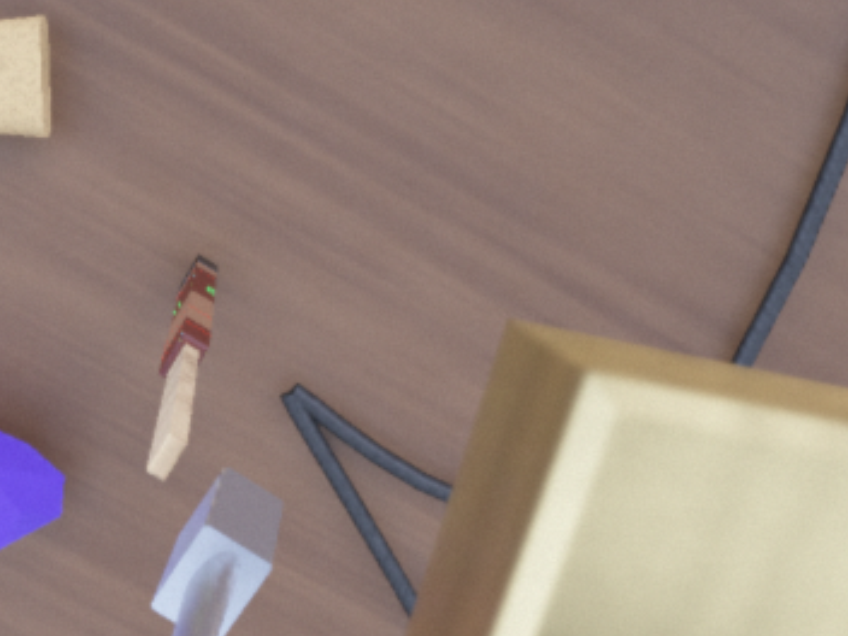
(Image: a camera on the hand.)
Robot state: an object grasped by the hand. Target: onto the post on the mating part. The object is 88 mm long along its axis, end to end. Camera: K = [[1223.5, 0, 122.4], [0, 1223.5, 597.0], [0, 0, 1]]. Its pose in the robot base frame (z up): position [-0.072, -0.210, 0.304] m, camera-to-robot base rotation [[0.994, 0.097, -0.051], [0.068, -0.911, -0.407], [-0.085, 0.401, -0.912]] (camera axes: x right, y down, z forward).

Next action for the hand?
Swing the object's tail end 5.5° to the right, pivoting on its leading end. Move the object 8.6 mm to the left and 6.1 mm nearer to the camera. Then slide it straight on.
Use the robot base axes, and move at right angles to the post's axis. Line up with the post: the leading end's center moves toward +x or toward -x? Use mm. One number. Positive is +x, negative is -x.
-8.7
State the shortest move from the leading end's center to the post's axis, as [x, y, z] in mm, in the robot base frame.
[-8.7, 6.0, 0.0]
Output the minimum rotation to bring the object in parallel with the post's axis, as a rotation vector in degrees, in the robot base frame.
[0, 6, 0]
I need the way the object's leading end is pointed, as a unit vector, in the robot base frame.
[0.10, 0.01, -1.00]
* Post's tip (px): (166, 458)
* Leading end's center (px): (230, 520)
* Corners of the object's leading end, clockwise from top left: (226, 464), (285, 501), (234, 575), (176, 539)
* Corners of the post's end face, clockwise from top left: (169, 434), (186, 444), (163, 482), (146, 471)
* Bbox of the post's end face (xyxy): [146, 434, 186, 482]
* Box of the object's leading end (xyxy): [176, 464, 285, 575]
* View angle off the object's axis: 20.7°
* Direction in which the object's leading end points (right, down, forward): [0.18, -0.40, 0.90]
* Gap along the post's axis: 4.0 mm
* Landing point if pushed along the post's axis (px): (230, 510)
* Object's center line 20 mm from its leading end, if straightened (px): (229, 583)
